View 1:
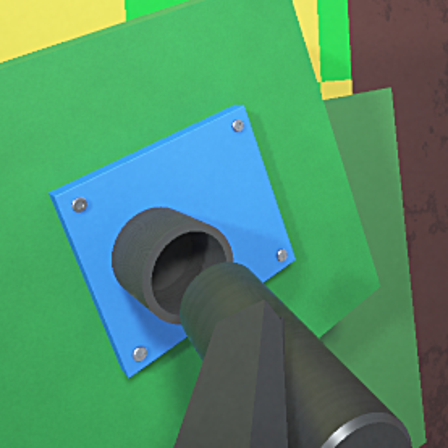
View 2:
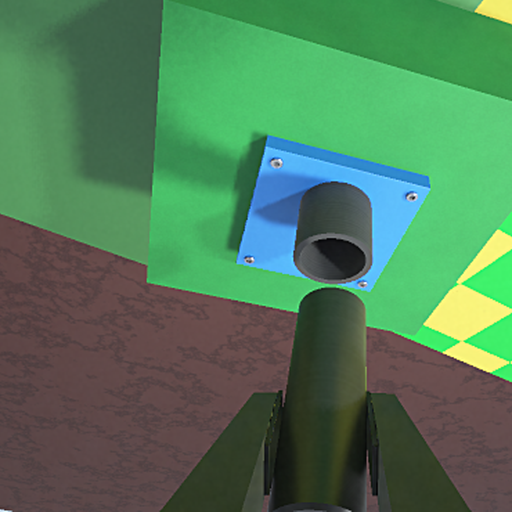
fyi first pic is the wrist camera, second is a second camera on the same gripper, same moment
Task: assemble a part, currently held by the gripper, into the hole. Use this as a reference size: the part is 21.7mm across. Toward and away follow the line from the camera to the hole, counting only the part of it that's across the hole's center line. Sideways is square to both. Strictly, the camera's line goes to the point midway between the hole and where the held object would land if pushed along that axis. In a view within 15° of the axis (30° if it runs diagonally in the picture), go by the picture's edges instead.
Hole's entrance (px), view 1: (190,272)
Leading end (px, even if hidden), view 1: (219,301)
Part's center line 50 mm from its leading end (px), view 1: (319,429)
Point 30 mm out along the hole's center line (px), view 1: (244,305)
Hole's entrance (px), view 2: (332,260)
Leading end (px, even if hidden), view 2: (332,309)
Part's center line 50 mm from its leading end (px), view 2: (320,469)
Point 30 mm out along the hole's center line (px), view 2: (328,335)
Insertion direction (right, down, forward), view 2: [0.04, -0.67, 0.74]
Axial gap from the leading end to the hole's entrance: 22.3 mm
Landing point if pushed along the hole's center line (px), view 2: (335,255)
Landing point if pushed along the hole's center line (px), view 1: (182,277)

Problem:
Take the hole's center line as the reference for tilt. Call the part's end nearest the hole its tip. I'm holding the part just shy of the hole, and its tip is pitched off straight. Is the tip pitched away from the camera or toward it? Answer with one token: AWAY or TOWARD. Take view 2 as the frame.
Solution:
AWAY

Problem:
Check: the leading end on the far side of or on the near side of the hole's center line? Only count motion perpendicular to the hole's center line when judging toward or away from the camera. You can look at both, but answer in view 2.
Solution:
Near side

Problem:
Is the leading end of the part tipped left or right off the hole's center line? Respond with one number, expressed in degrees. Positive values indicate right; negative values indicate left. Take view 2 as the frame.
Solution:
1

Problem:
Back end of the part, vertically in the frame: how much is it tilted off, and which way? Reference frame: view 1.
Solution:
10°, down
